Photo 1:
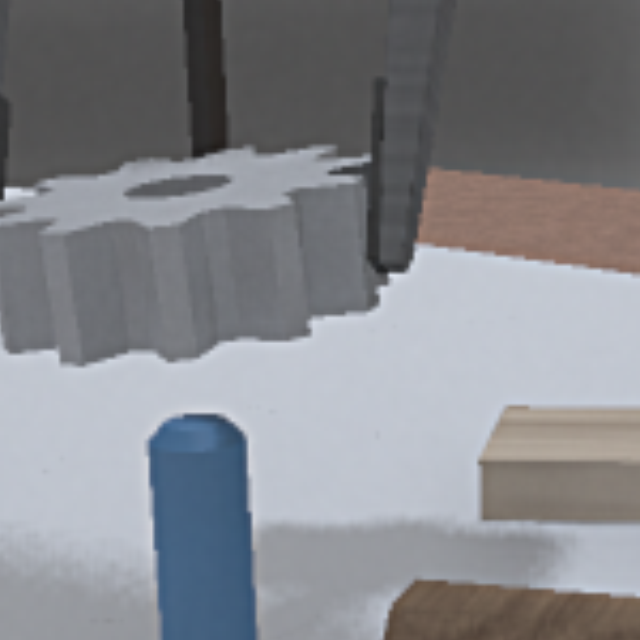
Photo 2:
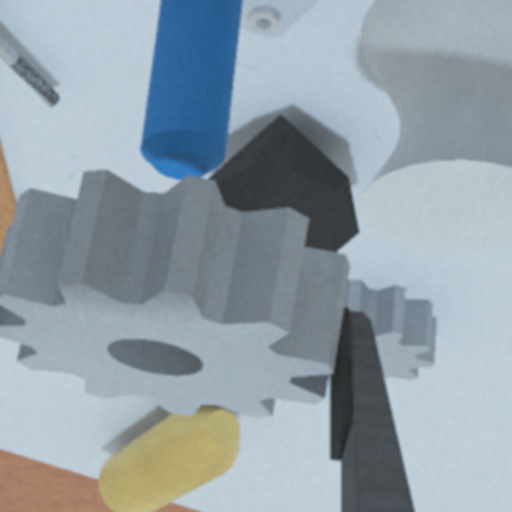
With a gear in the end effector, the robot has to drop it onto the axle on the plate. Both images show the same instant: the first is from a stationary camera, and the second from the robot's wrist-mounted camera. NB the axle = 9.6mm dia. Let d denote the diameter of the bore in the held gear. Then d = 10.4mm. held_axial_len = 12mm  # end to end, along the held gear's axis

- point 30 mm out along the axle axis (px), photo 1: (176, 112)
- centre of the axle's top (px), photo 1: (195, 421)
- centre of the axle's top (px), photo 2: (181, 166)
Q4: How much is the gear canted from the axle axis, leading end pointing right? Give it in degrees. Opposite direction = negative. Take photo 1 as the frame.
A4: 5
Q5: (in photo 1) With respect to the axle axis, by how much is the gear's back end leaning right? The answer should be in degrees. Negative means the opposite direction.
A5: -5
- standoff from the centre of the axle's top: 11.0 mm
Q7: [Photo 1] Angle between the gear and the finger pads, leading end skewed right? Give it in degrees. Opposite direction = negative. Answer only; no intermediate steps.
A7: 4
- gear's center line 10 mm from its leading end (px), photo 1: (180, 208)
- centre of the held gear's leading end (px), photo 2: (176, 255)
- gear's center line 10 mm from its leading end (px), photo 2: (158, 339)
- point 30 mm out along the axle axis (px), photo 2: (149, 417)
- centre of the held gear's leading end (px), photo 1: (195, 310)
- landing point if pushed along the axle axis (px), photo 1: (202, 421)
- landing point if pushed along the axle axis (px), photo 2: (186, 166)
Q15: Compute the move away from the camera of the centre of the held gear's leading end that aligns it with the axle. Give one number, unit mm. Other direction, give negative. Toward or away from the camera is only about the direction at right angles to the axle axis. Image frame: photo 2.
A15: 0.0
